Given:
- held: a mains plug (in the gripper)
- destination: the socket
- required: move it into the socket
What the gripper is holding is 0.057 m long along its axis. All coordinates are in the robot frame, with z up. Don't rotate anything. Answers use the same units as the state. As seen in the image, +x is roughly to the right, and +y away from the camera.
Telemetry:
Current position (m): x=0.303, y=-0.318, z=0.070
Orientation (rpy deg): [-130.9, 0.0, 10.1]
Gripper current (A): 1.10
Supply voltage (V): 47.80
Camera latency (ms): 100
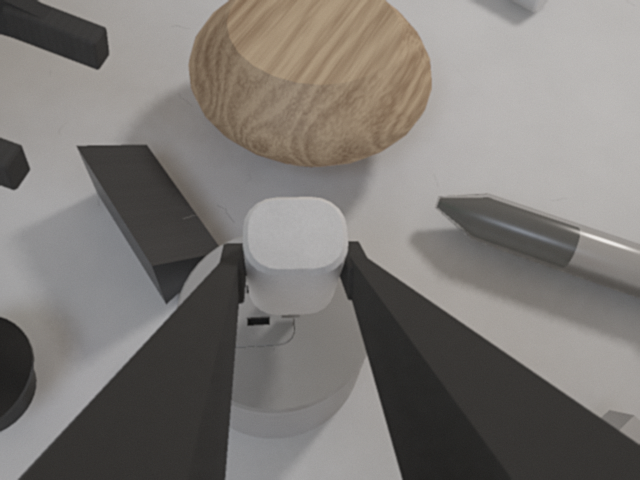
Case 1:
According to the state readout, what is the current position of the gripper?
x=0.303, y=-0.318, z=0.070

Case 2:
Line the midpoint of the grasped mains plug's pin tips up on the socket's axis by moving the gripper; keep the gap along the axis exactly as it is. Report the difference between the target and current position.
x=-0.011, y=-0.003, z=0.000

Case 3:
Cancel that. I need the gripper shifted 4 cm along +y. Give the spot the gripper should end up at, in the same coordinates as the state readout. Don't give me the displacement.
x=0.303, y=-0.278, z=0.070
